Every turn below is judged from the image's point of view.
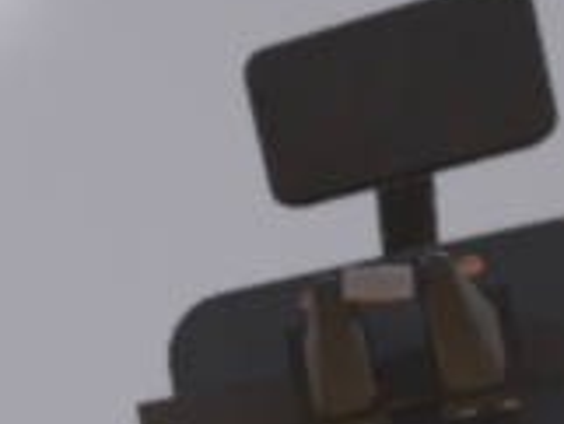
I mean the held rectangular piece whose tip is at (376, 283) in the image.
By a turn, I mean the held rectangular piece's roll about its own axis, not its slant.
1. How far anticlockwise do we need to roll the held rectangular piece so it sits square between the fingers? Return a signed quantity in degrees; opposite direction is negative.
11
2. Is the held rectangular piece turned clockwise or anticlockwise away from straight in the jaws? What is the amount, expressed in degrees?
clockwise, 11°
